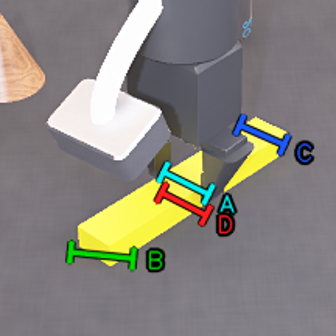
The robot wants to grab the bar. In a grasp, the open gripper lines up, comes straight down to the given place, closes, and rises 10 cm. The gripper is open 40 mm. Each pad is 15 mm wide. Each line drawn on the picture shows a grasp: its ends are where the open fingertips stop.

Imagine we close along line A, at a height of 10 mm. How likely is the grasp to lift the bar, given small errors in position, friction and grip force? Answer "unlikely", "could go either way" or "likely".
likely
